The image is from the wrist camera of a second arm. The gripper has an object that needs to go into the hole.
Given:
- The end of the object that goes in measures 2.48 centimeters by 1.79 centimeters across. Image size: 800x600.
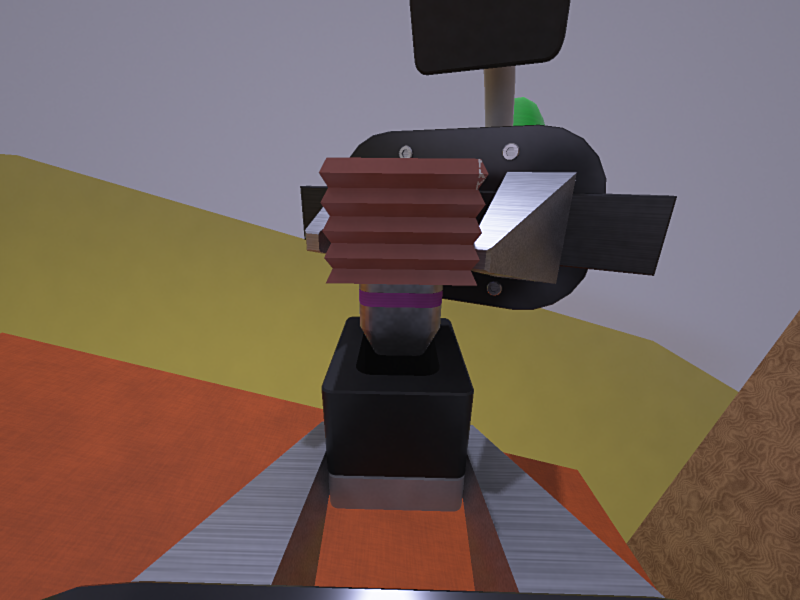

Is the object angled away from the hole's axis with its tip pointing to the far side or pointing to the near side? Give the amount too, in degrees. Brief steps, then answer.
Tip at [399, 339]
30 mm back along its center line: [401, 220]
If it were straight, that would be at [401, 220]
The difference has a component of 0.0 px to the far side
At about 0.57 px/mm, that's 0.0 / 0.57 = 0.0 mm
Its tail end leans asin(0.0 / 30) = 0° that way
Final answer: 0°
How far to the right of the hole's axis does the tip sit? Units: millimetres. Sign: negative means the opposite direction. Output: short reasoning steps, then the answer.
Tip at [399, 339], hole at [398, 346]
Gap along the axis ≈ 0.9 mm
Pushed straight in, it lands at [399, 342]
Its miss has a component of 1.4 px right
Scale that way ≈ 3.92 px/mm
Offset = 1.4 / 3.92 = 0.4 mm
Final answer: 0.4
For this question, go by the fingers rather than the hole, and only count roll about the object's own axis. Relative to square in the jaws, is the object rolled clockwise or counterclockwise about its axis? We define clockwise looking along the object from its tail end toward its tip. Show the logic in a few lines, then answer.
Across its tip, its midline runs from [376, 338] to [422, 339]
Square in the fingers, that would run from [378, 334] to [421, 343]
So it's rolled about 23° counterclockwise
Final answer: Counterclockwise
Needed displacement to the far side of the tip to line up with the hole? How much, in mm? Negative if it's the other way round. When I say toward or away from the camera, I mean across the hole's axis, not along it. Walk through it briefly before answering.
Tip at [399, 339], hole at [398, 346]
Gap along the axis ≈ 0.9 mm
Pushed straight in, it lands at [399, 342]
Its miss has a component of 4.4 px to the far side
Scale that way ≈ 1.86 px/mm
Offset = 4.4 / 1.86 = 2.4 mm
Final answer: -2.4
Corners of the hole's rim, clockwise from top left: [365, 324], [431, 325], [441, 376], [353, 374]
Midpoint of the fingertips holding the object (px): [386, 249]
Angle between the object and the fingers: 90°
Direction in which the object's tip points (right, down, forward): [-0.01, 0.94, 0.35]
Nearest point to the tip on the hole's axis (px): [398, 343]
